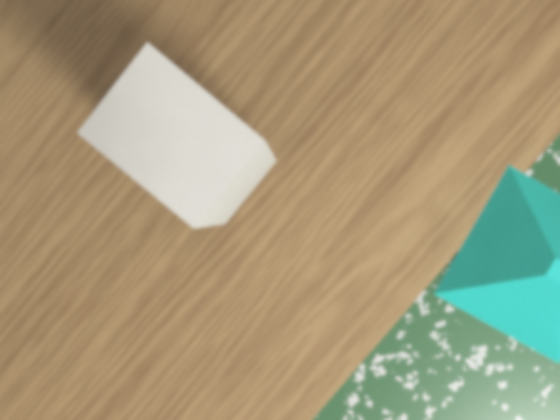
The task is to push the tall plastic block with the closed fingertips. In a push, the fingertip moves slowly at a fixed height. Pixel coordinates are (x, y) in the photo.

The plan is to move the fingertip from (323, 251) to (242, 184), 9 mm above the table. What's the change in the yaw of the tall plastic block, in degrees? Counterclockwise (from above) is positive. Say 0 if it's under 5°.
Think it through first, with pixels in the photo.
In the photo, it goes mostly left.
The center of mass is at (193, 149). Projected to the push's height, it's at (205, 155).
The push's line passes through the center of mass.
Pushing left, through the center of mass, slides it with almost no turn.
Answer: 0
